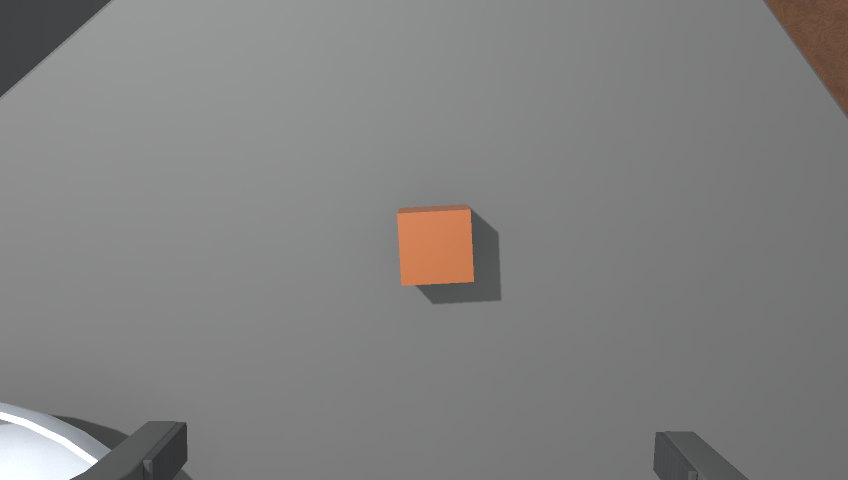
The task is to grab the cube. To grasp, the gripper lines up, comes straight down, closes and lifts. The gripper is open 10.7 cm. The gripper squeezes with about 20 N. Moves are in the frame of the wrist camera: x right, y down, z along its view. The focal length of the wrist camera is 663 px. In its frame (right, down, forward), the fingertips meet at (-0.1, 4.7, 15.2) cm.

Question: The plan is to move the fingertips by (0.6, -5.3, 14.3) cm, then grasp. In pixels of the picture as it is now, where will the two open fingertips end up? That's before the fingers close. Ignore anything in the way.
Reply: (315, 224) and (555, 228)

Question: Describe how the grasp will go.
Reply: It's held firmly, and lifts cleanly.

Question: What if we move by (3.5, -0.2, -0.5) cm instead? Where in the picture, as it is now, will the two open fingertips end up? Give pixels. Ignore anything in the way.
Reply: (338, 438) and (820, 447)

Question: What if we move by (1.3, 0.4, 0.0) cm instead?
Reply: (245, 459) and (711, 469)

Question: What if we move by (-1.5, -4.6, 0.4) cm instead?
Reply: (130, 240) and (584, 249)
